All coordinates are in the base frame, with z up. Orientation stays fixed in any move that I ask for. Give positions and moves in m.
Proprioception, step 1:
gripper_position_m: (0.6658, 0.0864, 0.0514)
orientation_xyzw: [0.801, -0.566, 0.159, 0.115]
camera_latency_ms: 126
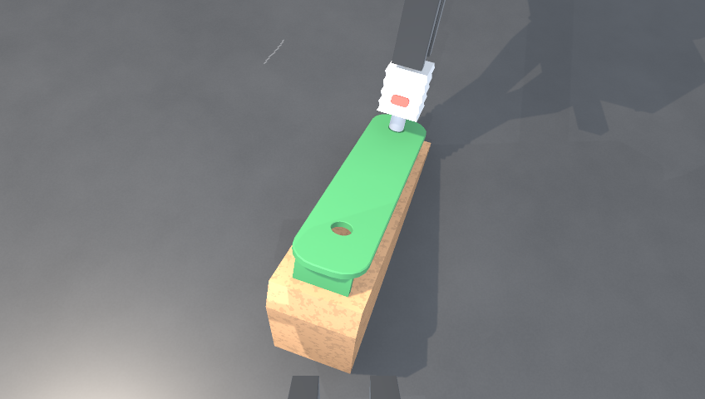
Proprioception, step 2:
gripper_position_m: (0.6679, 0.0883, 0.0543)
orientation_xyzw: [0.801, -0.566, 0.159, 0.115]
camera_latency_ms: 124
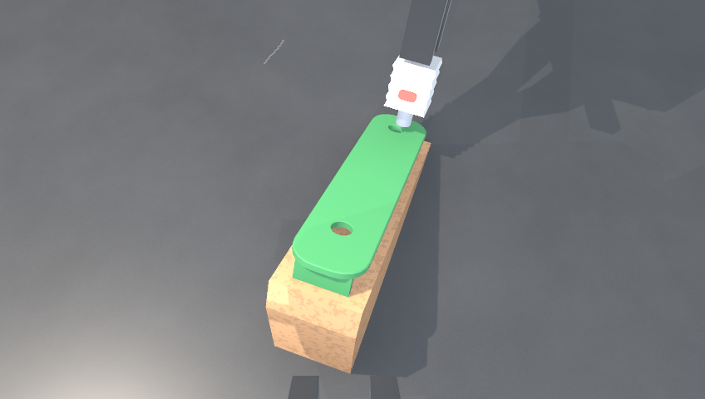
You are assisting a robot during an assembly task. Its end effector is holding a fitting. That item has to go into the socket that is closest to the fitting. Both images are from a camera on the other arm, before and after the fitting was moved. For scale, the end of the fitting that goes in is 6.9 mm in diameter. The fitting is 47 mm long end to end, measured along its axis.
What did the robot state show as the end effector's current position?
(0.6679, 0.0883, 0.0543)
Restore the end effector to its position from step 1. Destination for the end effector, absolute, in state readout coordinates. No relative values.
(0.6658, 0.0864, 0.0514)
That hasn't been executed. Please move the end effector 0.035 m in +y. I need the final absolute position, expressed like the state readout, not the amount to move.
(0.6679, 0.1233, 0.0543)
